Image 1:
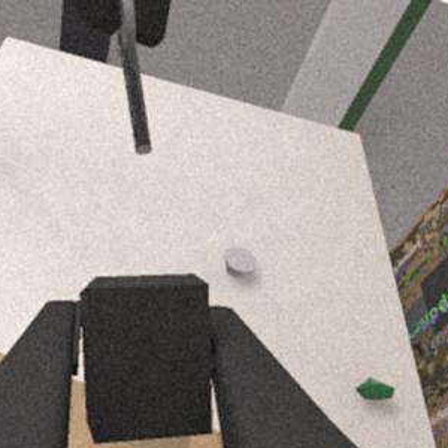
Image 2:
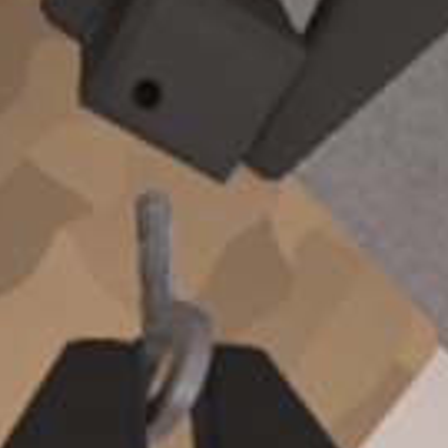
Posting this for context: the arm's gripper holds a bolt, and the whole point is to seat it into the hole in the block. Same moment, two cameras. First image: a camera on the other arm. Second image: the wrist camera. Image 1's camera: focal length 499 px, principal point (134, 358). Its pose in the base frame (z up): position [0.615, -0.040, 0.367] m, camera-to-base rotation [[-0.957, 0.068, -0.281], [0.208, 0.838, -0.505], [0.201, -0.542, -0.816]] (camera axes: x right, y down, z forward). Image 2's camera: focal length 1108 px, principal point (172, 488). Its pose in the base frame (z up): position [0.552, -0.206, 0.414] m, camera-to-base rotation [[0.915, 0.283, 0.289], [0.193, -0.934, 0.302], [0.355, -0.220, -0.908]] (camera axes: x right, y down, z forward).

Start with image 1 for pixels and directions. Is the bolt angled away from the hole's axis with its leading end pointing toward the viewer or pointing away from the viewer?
toward
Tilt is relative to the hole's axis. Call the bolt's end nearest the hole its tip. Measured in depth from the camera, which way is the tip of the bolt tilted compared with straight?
Toward the camera
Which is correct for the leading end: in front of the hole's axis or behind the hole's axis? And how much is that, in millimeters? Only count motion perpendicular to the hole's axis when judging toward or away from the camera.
behind, 2.9 mm
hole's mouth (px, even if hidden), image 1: (156, 278)
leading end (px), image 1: (143, 151)
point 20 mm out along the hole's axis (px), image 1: (152, 187)
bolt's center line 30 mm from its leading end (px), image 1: (124, 24)
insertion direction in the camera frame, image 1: [0.04, 0.99, 0.09]
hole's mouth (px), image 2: (147, 94)
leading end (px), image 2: (151, 203)
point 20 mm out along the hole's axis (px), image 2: (154, 148)
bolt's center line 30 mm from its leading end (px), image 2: (161, 375)
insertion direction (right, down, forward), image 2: [-0.06, -0.61, 0.79]
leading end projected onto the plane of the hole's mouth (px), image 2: (142, 118)
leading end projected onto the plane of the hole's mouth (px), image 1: (149, 280)
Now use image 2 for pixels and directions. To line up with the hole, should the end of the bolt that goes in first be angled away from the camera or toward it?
away
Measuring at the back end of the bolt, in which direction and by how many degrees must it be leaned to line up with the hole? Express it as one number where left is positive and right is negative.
-2°
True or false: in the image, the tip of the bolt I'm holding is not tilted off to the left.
True
